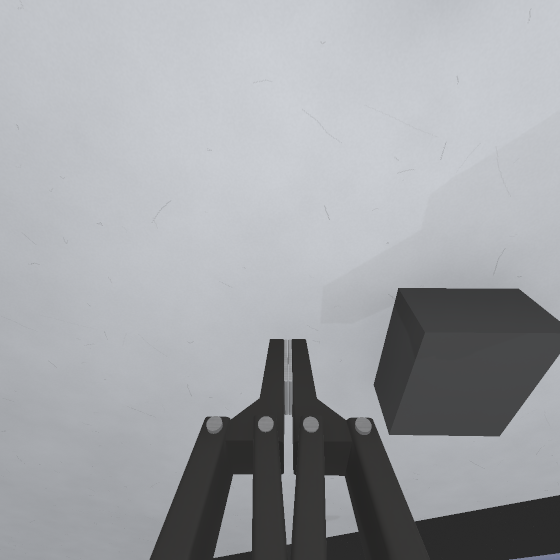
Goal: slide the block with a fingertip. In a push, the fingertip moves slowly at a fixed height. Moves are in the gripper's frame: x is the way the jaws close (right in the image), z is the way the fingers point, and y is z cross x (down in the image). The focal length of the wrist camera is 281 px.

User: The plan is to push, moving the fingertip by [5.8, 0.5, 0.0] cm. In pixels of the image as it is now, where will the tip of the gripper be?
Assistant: [422, 365]

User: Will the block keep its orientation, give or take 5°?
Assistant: Yes.

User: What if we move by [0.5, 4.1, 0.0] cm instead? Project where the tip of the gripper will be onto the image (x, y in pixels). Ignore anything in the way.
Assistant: [299, 413]
